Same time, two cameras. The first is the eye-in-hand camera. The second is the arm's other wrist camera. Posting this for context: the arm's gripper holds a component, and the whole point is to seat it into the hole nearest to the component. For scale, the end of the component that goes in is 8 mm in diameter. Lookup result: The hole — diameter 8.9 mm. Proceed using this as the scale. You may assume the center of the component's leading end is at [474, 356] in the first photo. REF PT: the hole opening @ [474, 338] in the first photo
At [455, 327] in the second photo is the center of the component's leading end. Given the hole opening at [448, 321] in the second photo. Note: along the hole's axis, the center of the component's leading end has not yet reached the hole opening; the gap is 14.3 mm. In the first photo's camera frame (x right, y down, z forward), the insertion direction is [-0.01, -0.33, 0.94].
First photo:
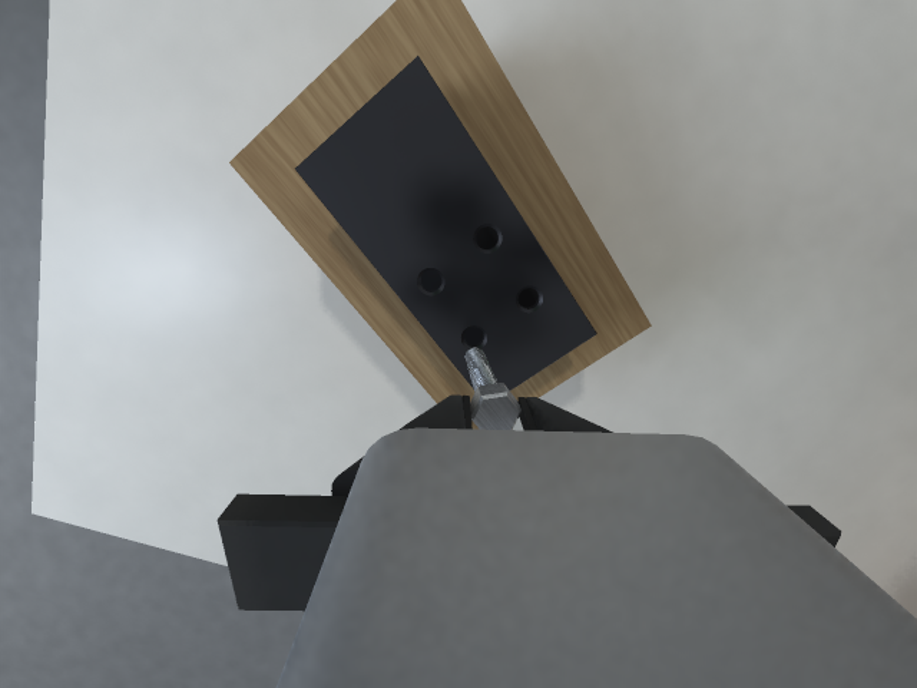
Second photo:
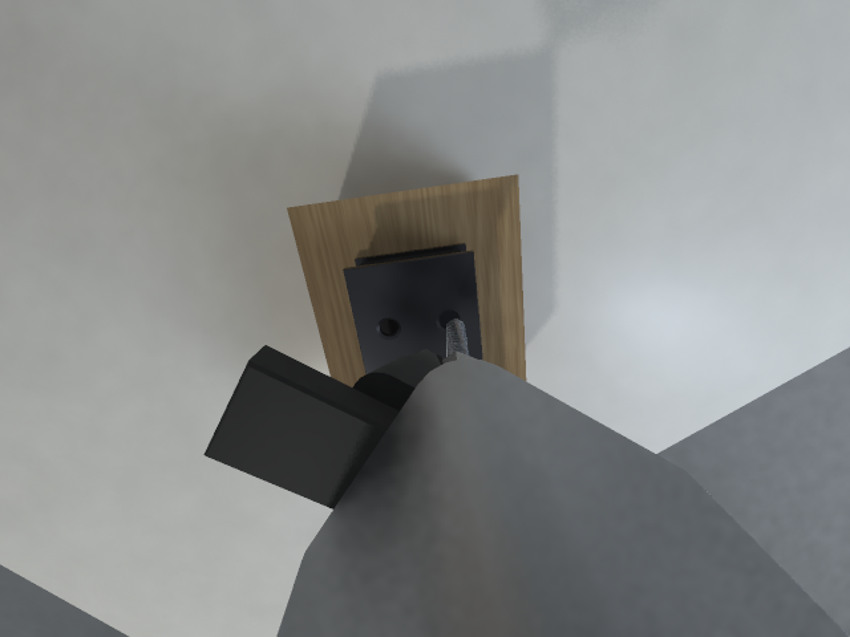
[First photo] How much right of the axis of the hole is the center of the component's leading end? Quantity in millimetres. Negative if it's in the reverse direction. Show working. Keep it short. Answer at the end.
Tip at [474, 356], hole at [474, 338]
Gap along the axis ≈ 14.3 mm
Pushed straight in, it lands at [472, 344]
Its miss has a component of 2.3 px left
Scale that way ≈ 2.33 px/mm
Offset = 2.3 / 2.33 = 1.0 mm
Answer: -1.0

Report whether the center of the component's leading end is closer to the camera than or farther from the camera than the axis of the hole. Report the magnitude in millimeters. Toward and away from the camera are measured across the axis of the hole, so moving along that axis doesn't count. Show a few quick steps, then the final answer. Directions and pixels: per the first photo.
The first photo: tip at [474, 356], hole at [474, 338]
The second photo: tip at [455, 327], hole at [448, 321]
Let g be the gap along the axis, d the offset away from the first photo's camera, and s the offset to the right in the first photo
s ≈ -1.0 mm
In the first photo it looks 7.2 mm out along the axis: 0.32 g + 0.95 d + 0.01 s = 7.2
In the second photo it looks 3.4 mm out along the axis: 0.35 g - 0.78 d - 0.51 s = 3.4
Solving: g = 14.4 mm, d = 2.7 mm
Answer: Farther, 2.7 mm
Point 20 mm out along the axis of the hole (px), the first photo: [477, 355]
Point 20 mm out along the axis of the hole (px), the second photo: [452, 337]
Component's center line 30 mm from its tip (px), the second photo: [457, 358]
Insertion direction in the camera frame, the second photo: [-0.01, -0.33, 0.94]
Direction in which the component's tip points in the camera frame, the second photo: [0.06, -0.32, 0.95]
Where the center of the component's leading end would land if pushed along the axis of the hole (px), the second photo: [452, 316]
